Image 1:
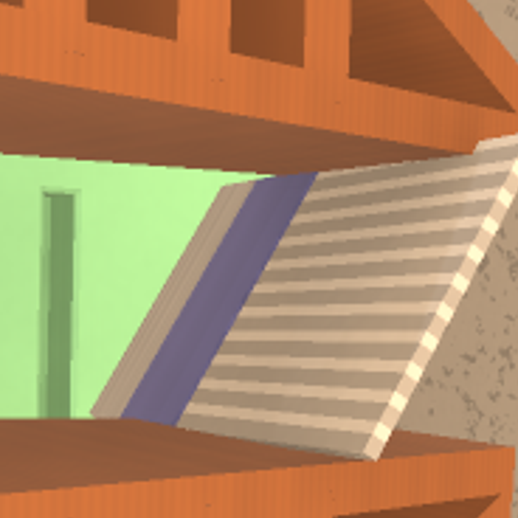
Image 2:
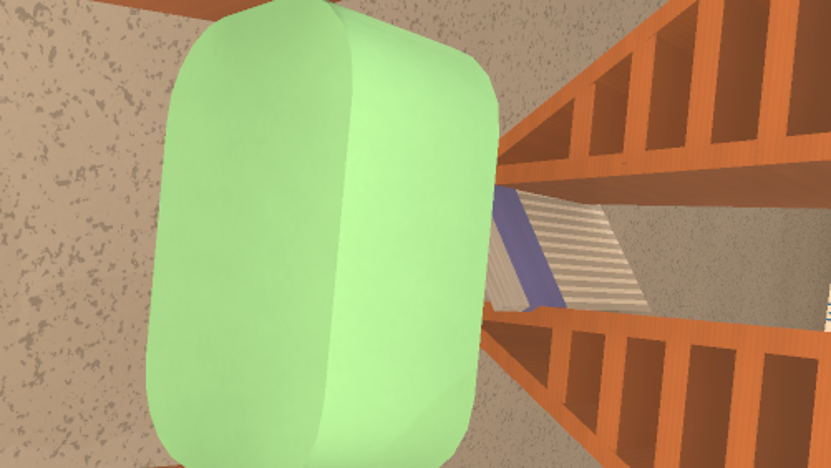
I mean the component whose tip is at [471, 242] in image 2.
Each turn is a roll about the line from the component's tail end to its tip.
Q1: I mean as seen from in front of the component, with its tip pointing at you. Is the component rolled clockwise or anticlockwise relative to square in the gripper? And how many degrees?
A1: 31° anticlockwise
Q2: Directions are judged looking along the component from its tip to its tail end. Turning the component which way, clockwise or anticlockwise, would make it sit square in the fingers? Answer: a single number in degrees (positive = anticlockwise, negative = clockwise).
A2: -31
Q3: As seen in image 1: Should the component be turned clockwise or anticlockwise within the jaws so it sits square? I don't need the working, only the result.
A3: Anticlockwise
